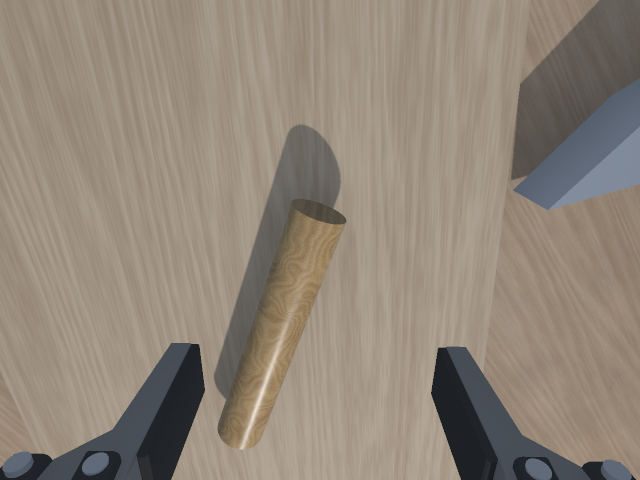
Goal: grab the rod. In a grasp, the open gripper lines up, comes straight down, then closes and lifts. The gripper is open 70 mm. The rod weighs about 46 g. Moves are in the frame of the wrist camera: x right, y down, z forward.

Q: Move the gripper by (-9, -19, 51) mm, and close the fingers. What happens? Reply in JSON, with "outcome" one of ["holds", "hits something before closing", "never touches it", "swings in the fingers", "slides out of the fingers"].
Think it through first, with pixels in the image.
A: Open fingertips: (217, 285) and (378, 288)
Their height above the table: 33 mm
Way in: clear.
Between the pads: nothing. They close 6 mm short of it.
Answer: {"outcome": "never touches it"}
